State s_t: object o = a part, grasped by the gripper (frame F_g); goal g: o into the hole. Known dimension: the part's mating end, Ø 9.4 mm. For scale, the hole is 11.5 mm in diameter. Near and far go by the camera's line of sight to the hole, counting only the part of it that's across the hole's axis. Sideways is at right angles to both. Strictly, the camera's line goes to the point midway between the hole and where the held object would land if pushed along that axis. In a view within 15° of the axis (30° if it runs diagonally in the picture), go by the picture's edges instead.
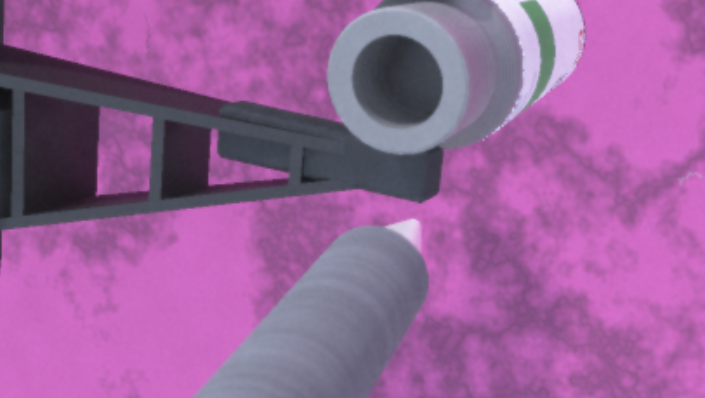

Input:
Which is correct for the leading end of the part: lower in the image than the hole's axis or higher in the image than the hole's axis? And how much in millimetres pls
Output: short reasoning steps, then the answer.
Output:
Tip at (413, 226), hole at (397, 82)
Gap along the axis ≈ 12.3 mm
Pushed straight in, it lands at (434, 208)
Its miss has a component of 127.2 px down in the image
Scale that way ≈ 8.23 px/mm
Offset = 127.2 / 8.23 = 15.5 mm
Final answer: 15.5 mm lower

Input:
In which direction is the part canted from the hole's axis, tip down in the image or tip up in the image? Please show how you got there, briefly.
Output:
Tip at (413, 226)
50 mm back along its center line: (298, 382)
If it were straight, that would be at (280, 339)
The difference has a component of 46.9 px down in the image
At about 11.92 px/mm, that's 46.9 / 11.92 = 3.9 mm
Its rear end leans asin(3.9 / 50) = 4° that way, so its tip points up in the image
Final answer: up
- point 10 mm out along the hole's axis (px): (377, 90)
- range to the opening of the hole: 17.7 cm
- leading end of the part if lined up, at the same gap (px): (372, 91)
